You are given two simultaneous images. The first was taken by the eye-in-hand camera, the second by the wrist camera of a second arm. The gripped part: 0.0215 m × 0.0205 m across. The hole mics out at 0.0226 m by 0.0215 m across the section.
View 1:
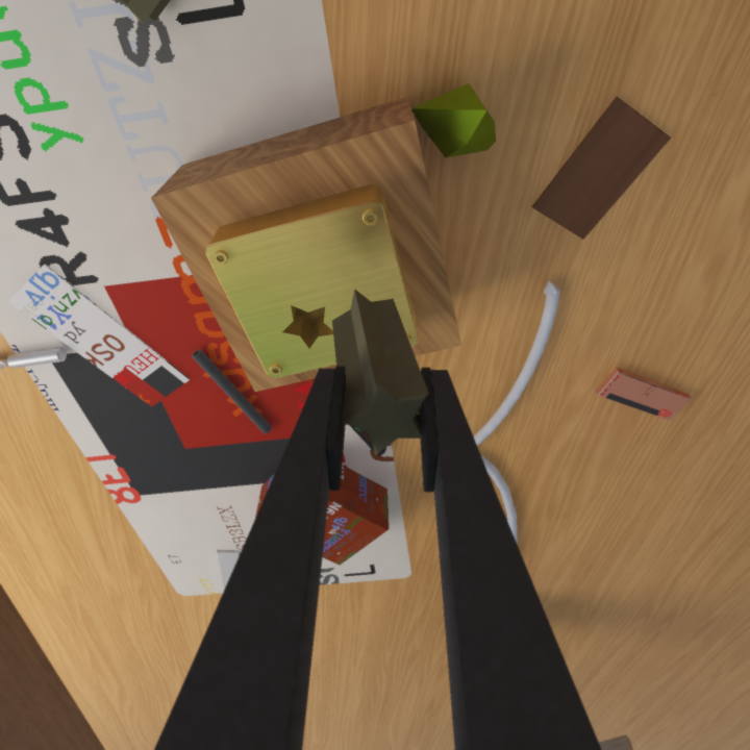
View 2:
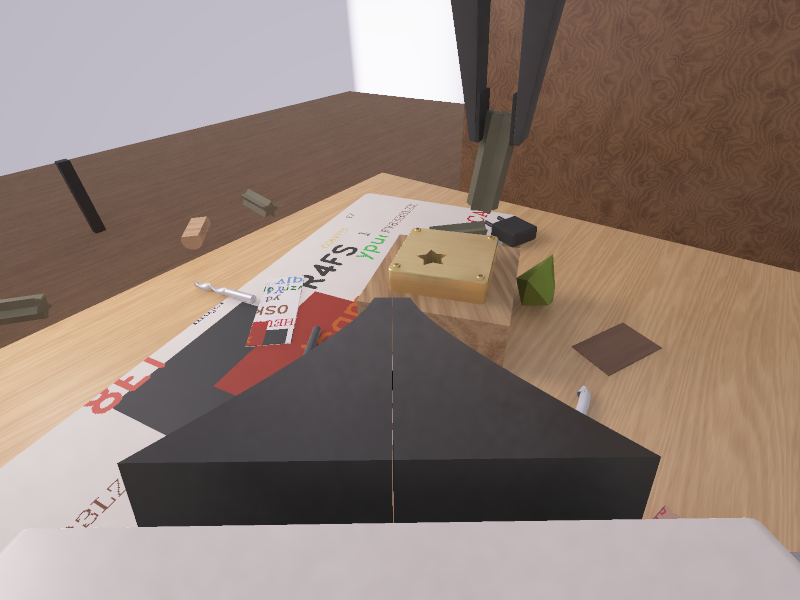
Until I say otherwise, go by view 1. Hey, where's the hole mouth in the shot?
[308, 325]

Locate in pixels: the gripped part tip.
[365, 317]

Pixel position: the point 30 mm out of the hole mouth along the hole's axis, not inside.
[301, 370]

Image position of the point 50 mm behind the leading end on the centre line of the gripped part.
[384, 398]

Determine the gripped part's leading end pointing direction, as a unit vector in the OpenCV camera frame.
[-0.11, -0.49, 0.86]

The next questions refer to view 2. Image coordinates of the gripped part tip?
[481, 208]

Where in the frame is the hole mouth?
[432, 257]

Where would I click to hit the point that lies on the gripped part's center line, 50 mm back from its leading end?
[500, 130]

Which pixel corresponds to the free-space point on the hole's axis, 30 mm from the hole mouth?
[432, 219]

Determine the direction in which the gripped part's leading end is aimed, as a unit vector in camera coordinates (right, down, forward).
[-0.12, 0.83, 0.55]

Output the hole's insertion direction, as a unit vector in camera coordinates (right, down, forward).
[0.04, 0.80, 0.60]

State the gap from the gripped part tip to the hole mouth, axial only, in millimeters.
33.2 mm

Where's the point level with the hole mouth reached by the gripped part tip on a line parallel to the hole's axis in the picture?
[477, 250]

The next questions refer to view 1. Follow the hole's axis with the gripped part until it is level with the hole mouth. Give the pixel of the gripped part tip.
[365, 271]

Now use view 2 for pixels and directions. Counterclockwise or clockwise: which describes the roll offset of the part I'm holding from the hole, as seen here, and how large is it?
Clockwise, 15.2°.

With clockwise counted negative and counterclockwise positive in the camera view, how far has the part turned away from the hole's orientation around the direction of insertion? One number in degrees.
-15.2°

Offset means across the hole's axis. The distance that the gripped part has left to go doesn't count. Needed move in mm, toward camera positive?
12.2 mm

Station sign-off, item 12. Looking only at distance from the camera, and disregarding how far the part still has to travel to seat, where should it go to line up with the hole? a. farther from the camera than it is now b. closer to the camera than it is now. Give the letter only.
b

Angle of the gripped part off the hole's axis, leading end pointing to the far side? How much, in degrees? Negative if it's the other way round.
-4.5

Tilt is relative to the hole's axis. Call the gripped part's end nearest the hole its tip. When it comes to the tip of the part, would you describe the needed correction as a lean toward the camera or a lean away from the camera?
Away

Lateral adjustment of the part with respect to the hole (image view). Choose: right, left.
Left

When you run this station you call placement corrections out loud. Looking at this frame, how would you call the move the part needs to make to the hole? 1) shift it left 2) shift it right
1

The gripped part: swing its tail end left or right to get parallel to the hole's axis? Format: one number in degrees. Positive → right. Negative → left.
-8.4

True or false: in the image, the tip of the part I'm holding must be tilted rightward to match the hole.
True

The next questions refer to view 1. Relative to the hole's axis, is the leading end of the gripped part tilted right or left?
Left

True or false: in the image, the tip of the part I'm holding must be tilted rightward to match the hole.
True
